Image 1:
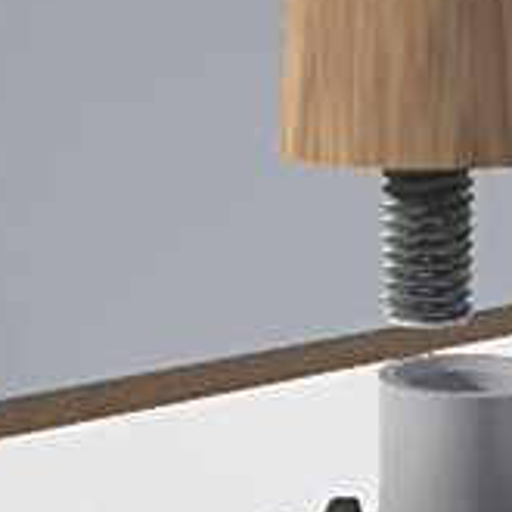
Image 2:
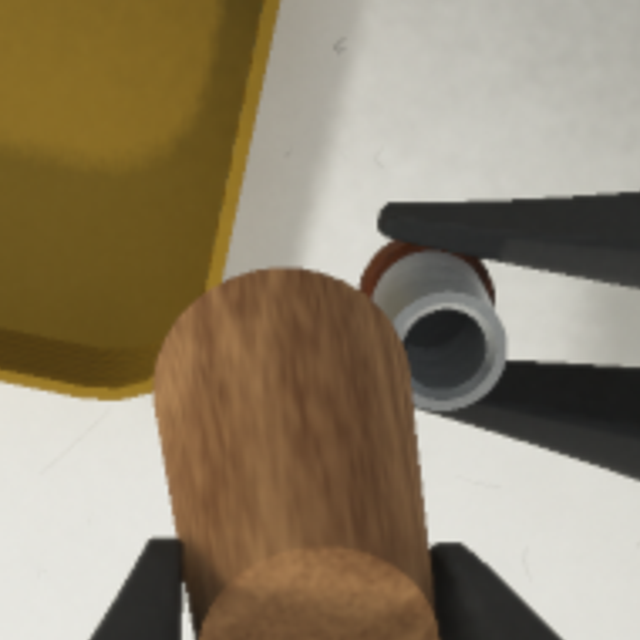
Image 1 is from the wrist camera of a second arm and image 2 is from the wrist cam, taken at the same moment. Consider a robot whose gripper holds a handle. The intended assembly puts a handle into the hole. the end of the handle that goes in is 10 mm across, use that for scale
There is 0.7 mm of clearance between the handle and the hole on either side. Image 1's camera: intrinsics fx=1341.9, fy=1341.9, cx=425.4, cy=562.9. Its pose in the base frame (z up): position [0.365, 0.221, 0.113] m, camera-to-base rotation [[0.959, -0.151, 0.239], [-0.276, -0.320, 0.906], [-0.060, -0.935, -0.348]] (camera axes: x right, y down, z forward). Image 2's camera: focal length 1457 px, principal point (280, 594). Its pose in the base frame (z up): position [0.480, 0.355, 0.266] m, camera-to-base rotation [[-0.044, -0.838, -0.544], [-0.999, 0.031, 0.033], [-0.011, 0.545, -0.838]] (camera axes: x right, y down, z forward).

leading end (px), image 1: (427, 318)
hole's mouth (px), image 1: (466, 373)
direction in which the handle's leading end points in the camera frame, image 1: [-0.01, 0.92, 0.39]
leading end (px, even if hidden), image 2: (275, 343)
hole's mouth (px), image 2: (445, 352)
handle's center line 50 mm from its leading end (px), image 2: (299, 515)
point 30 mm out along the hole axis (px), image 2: (479, 444)
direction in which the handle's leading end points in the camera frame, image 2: [-0.05, -0.50, 0.86]
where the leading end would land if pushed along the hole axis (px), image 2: (275, 342)
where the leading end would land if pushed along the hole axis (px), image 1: (427, 322)

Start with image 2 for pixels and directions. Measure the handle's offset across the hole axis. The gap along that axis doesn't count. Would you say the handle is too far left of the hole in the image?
Yes

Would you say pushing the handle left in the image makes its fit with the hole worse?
Yes

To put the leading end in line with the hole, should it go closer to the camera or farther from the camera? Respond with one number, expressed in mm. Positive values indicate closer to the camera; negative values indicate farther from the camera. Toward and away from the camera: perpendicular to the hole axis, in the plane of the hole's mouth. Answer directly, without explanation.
-7.2

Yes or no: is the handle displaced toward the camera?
Yes

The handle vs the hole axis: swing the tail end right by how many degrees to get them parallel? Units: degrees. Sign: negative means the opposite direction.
-0.9

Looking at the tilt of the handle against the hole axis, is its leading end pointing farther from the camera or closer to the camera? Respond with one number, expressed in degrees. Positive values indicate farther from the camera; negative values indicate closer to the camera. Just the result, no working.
-0.6

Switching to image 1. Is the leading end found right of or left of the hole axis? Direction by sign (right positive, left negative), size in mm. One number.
-4.0

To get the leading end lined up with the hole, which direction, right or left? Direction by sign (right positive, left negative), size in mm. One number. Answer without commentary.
4.0

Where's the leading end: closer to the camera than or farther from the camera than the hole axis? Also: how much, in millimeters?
farther, 22.3 mm

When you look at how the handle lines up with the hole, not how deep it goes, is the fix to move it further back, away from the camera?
No
